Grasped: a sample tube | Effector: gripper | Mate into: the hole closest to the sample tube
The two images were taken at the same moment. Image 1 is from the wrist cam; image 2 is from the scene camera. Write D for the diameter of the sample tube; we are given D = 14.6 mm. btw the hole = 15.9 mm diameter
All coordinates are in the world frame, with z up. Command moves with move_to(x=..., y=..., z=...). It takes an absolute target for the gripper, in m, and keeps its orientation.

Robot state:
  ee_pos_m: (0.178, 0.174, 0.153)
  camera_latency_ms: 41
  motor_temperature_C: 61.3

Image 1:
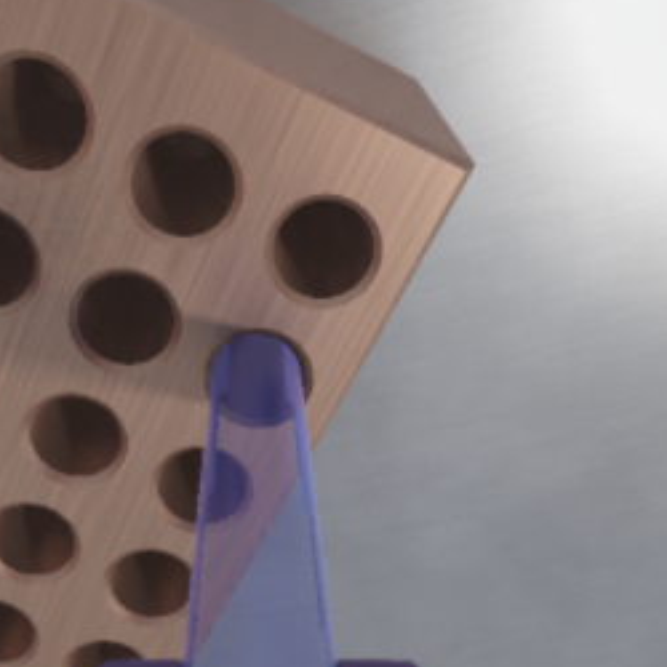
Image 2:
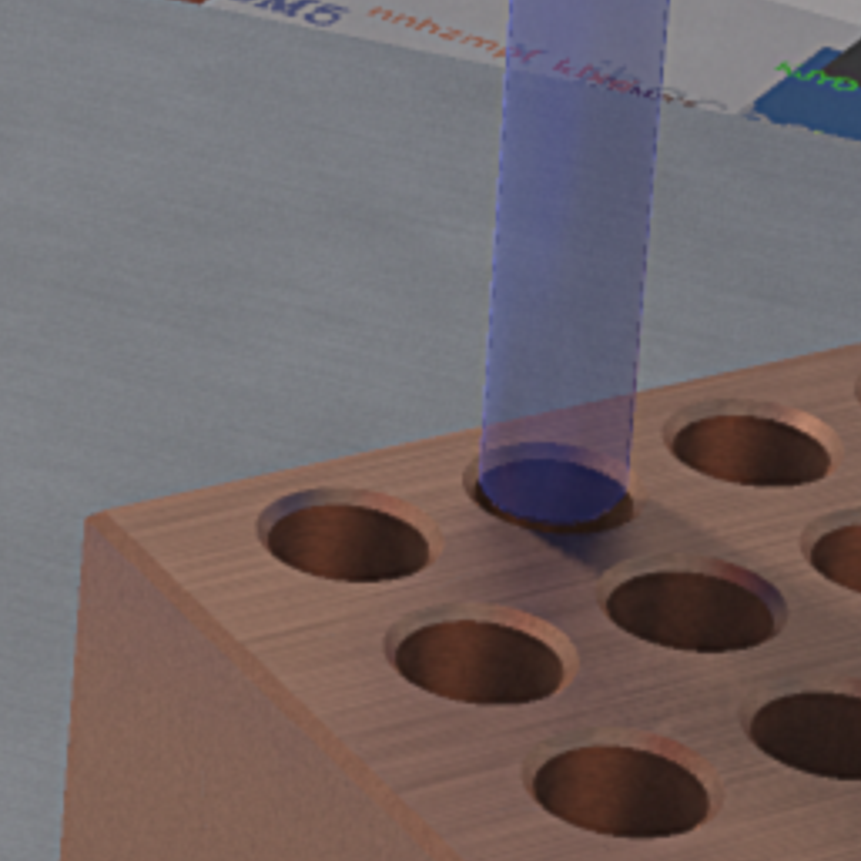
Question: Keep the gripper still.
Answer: move_to(x=0.178, y=0.174, z=0.153)

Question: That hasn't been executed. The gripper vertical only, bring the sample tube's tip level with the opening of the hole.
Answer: move_to(x=0.178, y=0.174, z=0.152)

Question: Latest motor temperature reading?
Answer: 61.3 C
